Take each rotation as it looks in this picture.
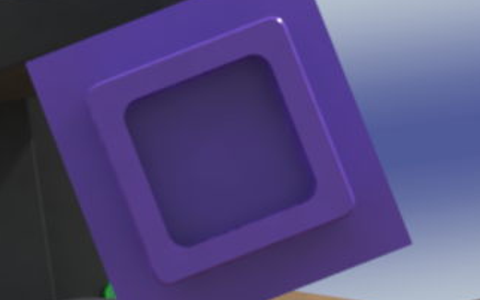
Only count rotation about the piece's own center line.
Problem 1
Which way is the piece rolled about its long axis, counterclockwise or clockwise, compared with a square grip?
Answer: Counterclockwise
